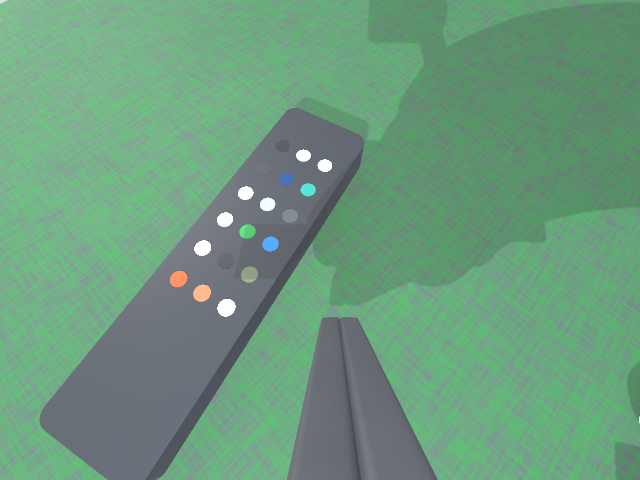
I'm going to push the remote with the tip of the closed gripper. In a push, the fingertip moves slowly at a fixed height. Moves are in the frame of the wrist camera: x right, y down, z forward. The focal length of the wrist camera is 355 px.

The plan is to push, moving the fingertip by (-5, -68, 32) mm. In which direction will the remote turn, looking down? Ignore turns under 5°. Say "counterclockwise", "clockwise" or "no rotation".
counterclockwise

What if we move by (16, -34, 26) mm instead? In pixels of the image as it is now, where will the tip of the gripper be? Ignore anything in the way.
(369, 240)

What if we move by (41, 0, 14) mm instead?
(430, 316)

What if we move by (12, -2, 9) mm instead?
(365, 315)

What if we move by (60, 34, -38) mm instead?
(547, 469)
